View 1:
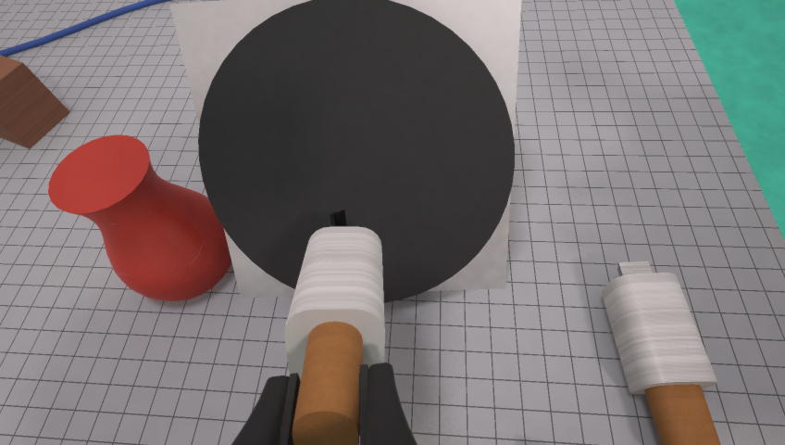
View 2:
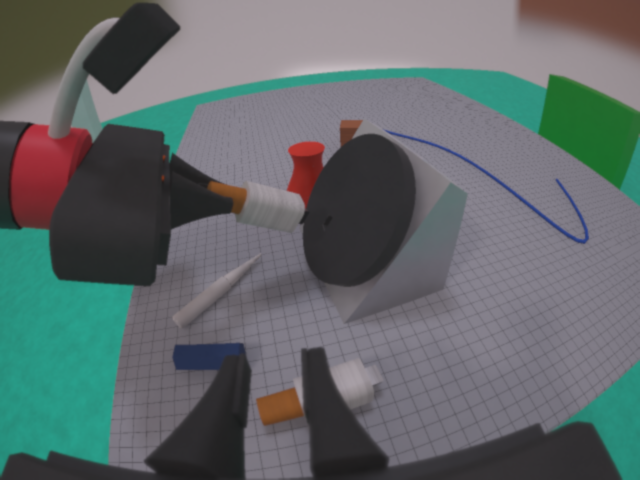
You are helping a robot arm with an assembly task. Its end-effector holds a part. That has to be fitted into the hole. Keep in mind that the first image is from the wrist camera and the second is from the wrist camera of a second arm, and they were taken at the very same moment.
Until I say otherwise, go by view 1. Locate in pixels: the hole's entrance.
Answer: (338, 225)

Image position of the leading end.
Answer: (347, 247)

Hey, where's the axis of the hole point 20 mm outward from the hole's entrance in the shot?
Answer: (330, 247)

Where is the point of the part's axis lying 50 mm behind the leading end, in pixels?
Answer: (336, 345)

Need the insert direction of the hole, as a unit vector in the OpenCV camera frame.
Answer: [0.03, -0.41, 0.91]

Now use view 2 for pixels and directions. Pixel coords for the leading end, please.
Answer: (304, 215)

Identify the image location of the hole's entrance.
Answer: (326, 221)

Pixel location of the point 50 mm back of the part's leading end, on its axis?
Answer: (244, 202)

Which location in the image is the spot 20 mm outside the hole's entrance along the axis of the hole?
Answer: (306, 215)

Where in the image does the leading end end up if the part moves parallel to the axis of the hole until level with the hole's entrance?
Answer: (331, 224)

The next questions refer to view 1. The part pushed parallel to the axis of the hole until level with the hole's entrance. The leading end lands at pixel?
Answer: (354, 219)

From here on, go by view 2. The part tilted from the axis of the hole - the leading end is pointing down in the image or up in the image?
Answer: Up

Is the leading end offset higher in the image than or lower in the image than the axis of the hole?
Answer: Lower

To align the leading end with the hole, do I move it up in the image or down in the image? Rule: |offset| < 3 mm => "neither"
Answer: neither

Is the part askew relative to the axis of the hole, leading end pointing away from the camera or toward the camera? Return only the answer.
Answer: Away

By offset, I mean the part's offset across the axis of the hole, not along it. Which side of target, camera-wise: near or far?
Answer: Near.
